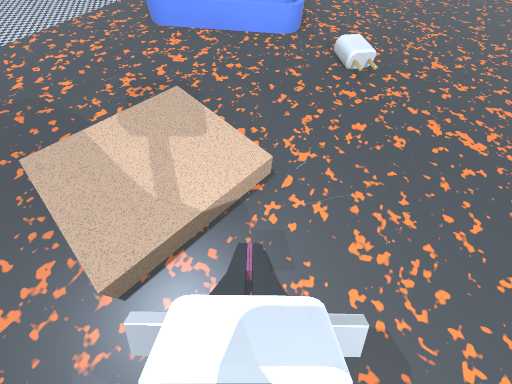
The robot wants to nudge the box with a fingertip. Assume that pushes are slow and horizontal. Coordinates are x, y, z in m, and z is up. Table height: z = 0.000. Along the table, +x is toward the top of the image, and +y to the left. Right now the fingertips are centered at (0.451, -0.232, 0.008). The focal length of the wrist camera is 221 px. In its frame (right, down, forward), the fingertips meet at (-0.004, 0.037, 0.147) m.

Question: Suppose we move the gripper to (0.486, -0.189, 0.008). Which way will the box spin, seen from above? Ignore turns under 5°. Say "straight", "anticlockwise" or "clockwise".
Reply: straight
